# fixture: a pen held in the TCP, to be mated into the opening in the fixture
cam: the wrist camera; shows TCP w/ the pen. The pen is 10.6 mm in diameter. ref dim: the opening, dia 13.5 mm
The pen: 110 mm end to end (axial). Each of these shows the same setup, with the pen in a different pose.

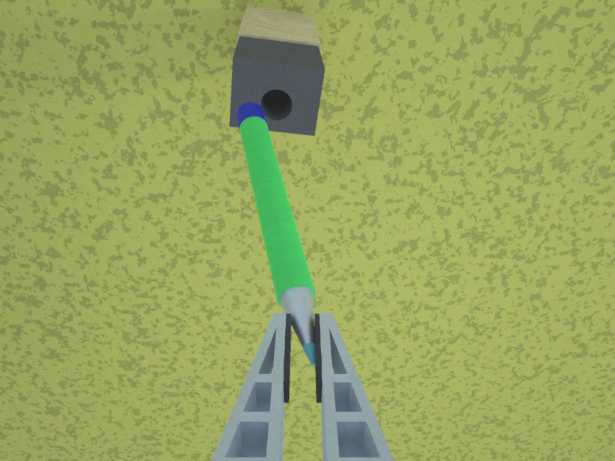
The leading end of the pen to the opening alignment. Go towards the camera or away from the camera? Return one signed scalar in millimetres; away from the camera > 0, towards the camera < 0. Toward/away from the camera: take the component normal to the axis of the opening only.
2
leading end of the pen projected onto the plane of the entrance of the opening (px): (251, 98)

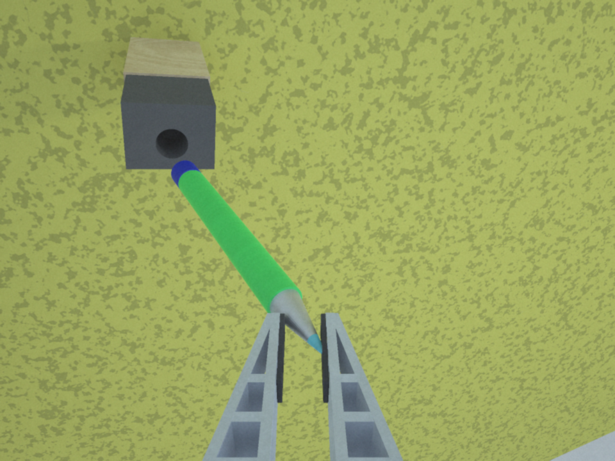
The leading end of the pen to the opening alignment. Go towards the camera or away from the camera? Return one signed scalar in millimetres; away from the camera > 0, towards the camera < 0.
-4
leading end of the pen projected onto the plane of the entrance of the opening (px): (181, 153)

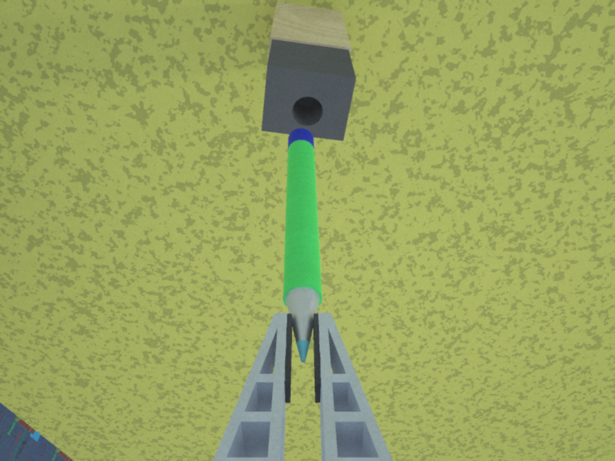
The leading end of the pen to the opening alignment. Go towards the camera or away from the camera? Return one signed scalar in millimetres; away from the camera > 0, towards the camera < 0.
-4
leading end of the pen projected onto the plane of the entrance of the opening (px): (300, 119)

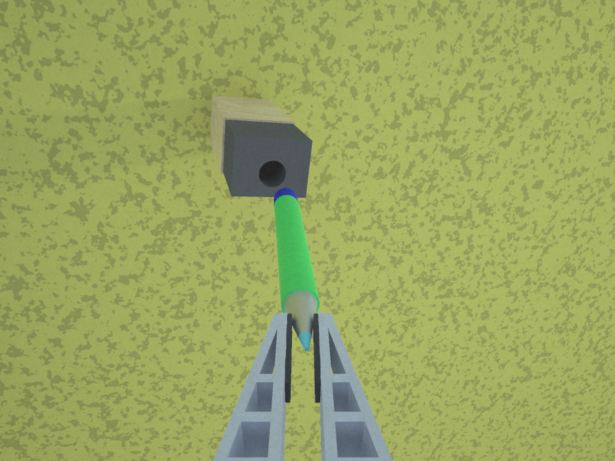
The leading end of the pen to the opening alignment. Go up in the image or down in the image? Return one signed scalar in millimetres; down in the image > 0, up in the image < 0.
-3
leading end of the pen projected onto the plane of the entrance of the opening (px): (274, 180)

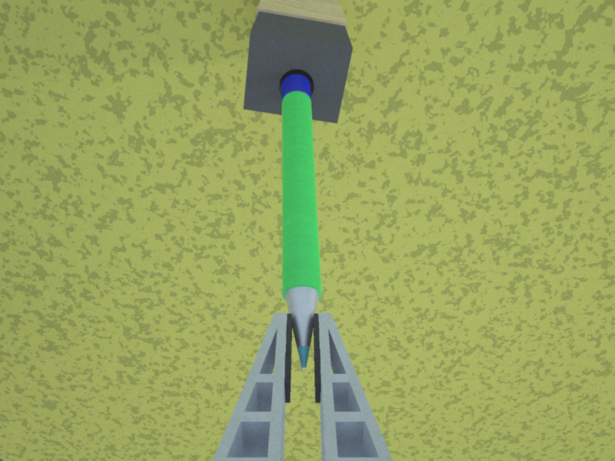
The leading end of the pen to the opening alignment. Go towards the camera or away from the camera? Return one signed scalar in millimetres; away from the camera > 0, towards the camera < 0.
2
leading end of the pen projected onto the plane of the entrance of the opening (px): (296, 82)
